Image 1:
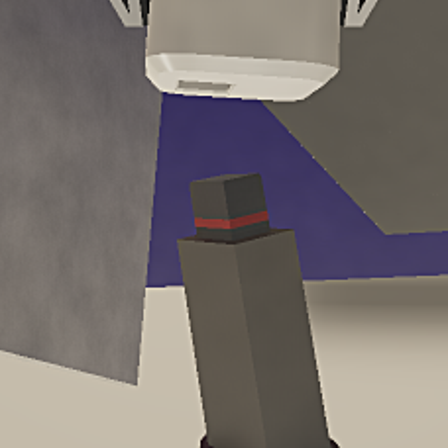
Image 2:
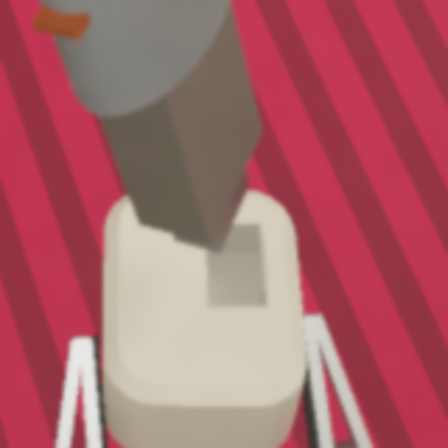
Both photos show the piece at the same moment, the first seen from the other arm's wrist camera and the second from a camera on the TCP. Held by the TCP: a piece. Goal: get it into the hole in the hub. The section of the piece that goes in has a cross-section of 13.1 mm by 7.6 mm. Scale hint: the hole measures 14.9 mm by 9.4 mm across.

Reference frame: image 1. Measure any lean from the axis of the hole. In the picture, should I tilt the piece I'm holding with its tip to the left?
No

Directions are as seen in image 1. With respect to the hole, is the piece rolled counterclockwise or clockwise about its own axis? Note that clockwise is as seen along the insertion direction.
clockwise

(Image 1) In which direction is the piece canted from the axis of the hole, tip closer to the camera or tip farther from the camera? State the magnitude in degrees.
closer, 5.6°

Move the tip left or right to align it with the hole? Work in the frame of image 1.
left

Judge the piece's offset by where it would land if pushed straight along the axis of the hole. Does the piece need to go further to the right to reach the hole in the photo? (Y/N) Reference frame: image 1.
N
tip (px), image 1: (223, 177)
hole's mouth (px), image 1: (204, 87)
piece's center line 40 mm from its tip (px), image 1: (261, 411)
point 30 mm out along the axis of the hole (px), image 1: (193, 259)
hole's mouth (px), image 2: (234, 262)
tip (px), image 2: (213, 215)
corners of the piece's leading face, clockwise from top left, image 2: (207, 178), (248, 189), (219, 254), (177, 242)
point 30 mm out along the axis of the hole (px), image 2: (248, 163)
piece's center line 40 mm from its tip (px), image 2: (162, 46)
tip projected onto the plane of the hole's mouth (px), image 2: (208, 265)
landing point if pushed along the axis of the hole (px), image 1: (229, 89)
